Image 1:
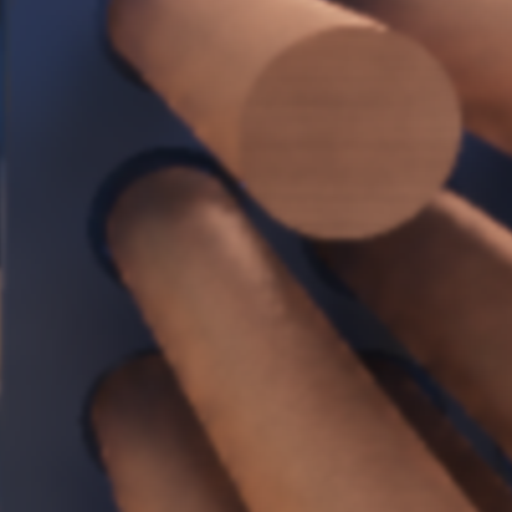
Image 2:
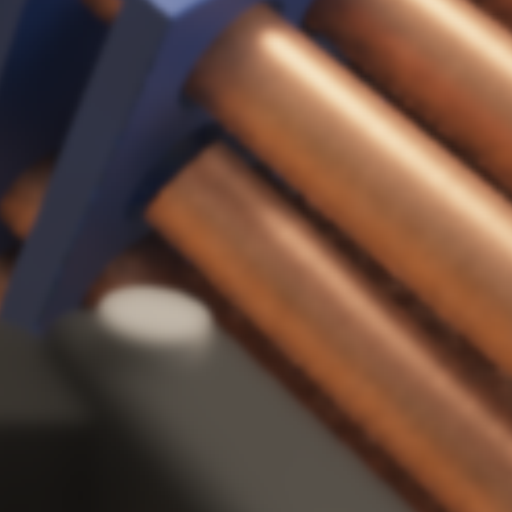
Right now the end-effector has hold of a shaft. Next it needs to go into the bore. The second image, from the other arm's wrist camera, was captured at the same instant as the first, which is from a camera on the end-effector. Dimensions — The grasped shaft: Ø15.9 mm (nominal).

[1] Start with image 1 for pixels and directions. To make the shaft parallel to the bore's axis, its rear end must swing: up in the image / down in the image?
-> Up
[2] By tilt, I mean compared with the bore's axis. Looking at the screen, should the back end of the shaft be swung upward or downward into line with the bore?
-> upward
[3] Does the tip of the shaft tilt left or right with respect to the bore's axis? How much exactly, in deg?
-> 6° left
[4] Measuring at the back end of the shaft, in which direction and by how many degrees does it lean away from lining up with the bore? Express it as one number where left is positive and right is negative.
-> -6°
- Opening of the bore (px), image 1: (168, 224)
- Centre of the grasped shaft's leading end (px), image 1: (171, 228)
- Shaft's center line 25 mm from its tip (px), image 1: (229, 317)
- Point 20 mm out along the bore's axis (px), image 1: (195, 267)
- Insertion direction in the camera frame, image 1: [0.04, -0.24, 0.97]
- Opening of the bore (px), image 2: (173, 172)
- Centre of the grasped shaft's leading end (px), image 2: (182, 179)
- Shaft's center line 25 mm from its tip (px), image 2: (311, 301)
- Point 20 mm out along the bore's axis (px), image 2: (276, 265)
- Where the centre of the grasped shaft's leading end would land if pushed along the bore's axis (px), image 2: (174, 172)
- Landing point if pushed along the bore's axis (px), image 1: (169, 225)
